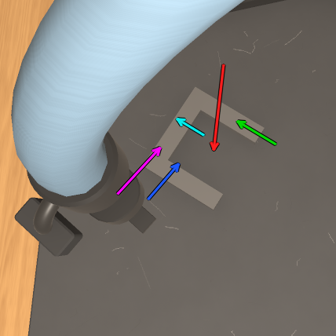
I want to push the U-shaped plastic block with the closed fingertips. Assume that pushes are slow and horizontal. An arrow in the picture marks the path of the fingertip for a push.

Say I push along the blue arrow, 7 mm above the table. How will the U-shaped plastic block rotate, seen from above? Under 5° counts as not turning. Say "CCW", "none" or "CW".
none
